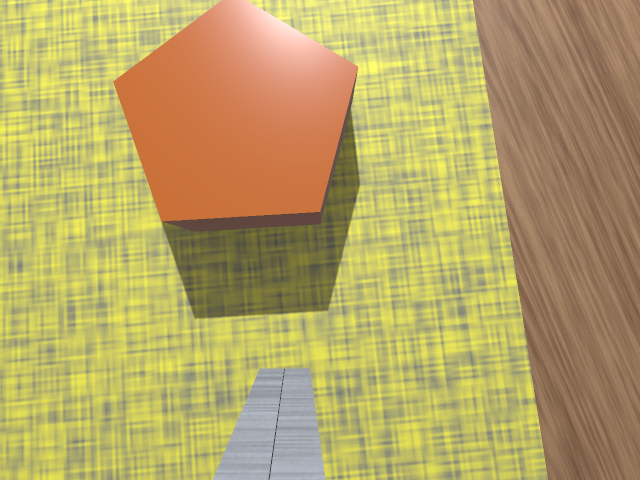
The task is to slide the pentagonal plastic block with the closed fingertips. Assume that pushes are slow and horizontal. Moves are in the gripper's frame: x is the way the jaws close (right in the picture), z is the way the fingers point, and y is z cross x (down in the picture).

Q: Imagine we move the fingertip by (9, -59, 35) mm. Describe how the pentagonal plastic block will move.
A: It slides, and turns counterclockwise by about 25° (seen from above).

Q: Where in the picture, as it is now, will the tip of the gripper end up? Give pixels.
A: (317, 146)

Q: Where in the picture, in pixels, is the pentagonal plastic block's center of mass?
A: (246, 130)

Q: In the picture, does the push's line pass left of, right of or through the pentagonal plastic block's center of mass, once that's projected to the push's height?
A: Right of it

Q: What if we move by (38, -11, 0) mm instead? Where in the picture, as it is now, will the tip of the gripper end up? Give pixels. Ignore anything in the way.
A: (430, 356)

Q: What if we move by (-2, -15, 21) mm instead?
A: (283, 299)

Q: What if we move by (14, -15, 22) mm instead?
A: (335, 294)
